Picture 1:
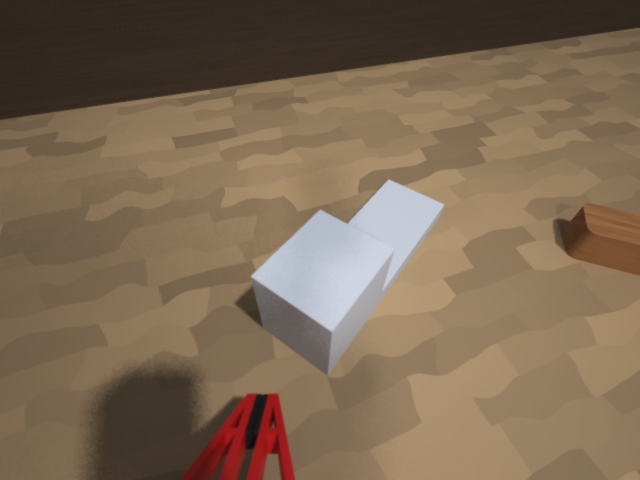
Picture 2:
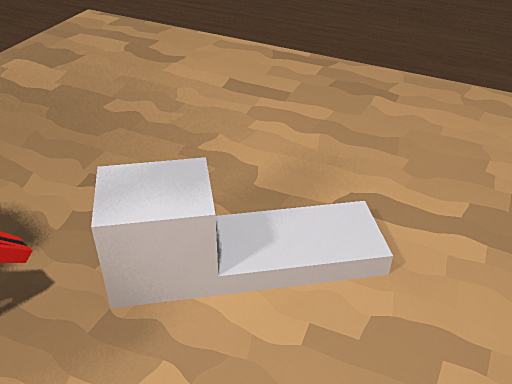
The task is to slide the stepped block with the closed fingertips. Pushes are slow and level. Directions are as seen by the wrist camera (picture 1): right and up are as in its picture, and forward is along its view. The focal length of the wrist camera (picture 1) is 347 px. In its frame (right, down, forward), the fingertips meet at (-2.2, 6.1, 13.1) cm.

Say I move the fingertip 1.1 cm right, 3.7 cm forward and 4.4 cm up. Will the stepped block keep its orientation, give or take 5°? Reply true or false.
false

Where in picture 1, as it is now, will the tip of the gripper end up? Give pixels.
(298, 275)

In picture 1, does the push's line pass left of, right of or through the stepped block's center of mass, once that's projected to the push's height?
Left of it
